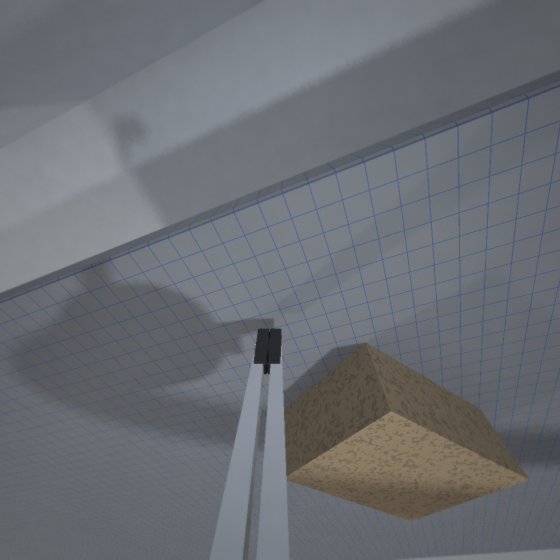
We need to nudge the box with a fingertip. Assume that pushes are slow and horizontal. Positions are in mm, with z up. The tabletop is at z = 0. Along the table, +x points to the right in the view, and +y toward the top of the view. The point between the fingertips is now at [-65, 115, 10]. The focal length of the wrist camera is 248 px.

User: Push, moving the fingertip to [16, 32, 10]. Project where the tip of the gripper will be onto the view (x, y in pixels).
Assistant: [374, 414]

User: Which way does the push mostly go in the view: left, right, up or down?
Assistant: right

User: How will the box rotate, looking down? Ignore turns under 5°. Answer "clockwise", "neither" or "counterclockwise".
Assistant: neither
